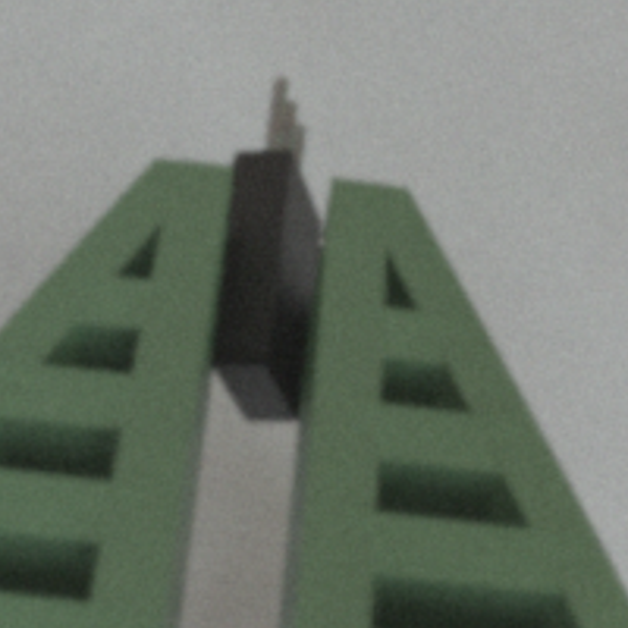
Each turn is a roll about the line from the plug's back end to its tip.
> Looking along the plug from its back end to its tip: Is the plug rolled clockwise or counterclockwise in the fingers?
Counterclockwise
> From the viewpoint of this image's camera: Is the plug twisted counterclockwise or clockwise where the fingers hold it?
Counterclockwise
